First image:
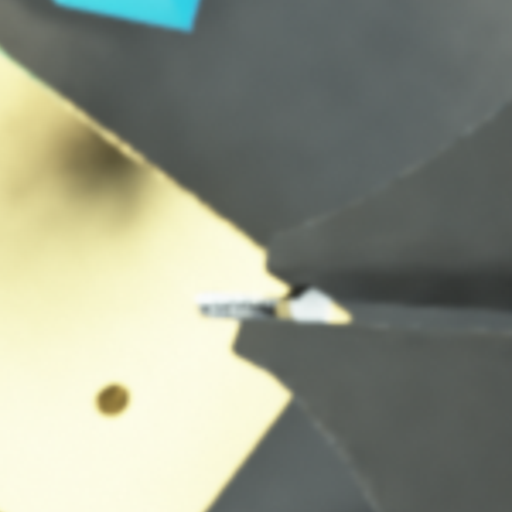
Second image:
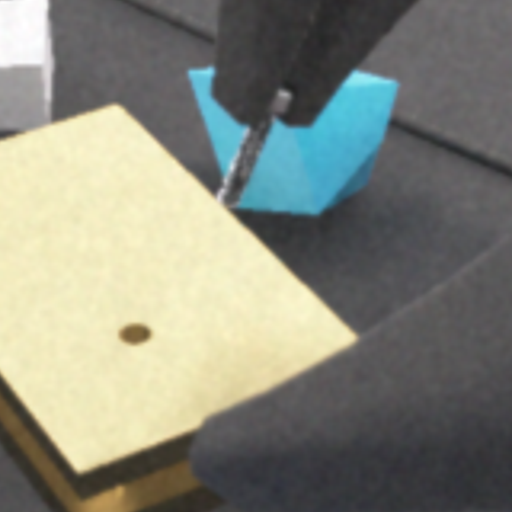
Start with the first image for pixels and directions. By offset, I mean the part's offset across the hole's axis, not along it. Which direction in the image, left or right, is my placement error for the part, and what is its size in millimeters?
Right, 8 mm

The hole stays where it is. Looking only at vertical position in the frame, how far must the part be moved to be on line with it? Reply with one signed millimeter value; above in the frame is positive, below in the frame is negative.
-15 mm

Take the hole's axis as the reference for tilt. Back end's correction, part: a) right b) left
b

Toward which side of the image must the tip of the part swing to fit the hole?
Right

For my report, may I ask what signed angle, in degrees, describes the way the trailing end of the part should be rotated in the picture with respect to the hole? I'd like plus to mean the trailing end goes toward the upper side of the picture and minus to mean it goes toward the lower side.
-13°

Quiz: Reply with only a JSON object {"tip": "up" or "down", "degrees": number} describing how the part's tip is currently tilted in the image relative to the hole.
{"tip": "down", "degrees": 13}

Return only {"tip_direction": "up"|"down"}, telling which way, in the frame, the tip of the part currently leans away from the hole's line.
{"tip_direction": "down"}
